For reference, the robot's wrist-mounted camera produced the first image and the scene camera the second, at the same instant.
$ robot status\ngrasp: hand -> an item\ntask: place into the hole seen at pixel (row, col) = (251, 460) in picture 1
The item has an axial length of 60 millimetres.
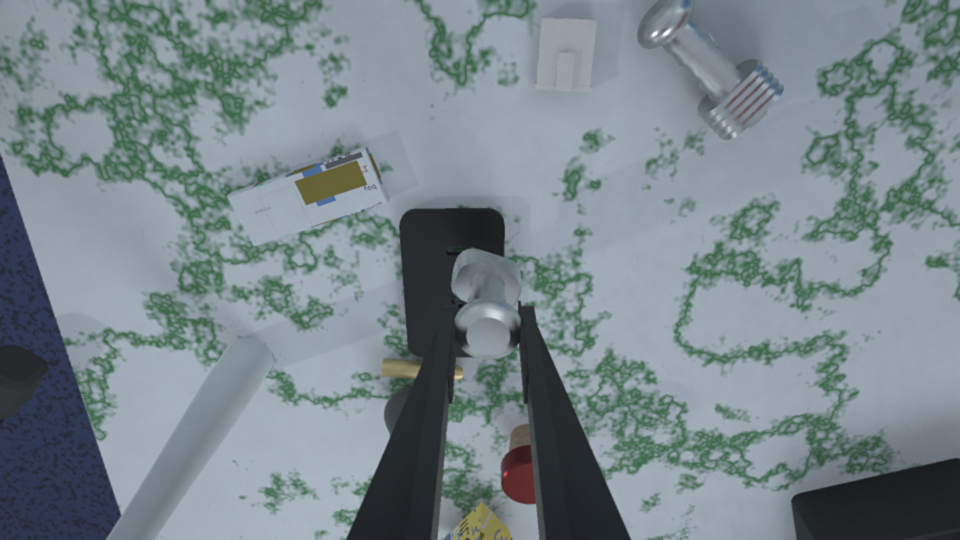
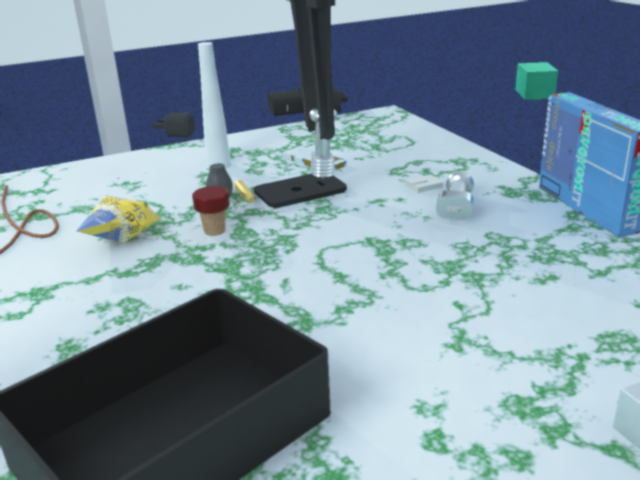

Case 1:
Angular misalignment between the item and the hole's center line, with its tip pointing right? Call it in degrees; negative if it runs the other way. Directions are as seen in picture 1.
-0.2

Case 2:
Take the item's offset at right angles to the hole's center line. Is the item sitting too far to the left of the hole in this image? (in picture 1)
No

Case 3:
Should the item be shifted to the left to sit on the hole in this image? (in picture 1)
Yes

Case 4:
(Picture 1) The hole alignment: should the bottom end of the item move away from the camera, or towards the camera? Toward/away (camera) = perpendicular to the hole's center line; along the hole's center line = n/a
towards

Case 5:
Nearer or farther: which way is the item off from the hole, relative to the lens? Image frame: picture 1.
Farther

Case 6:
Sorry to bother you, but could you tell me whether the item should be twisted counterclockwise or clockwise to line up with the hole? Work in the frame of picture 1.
Counterclockwise

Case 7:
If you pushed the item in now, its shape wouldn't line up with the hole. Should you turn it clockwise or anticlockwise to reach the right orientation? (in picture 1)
Turn it anticlockwise.

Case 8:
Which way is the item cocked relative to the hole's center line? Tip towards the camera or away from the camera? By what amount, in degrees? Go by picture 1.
away, 3.3 degrees

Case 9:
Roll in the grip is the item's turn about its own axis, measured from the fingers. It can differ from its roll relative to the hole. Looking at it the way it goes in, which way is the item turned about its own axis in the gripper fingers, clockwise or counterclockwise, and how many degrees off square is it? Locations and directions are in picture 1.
18.9° clockwise
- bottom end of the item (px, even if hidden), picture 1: (486, 269)
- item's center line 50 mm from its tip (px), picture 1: (487, 322)
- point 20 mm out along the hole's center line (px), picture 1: (458, 270)
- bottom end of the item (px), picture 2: (322, 177)
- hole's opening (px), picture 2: (320, 183)
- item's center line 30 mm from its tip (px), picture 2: (322, 143)
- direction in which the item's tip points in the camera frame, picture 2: [-0.01, 0.90, 0.44]
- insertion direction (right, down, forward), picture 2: [0.04, 0.89, 0.46]
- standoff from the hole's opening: 0.0108 m
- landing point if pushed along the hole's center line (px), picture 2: (322, 188)
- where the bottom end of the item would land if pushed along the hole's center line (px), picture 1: (486, 258)
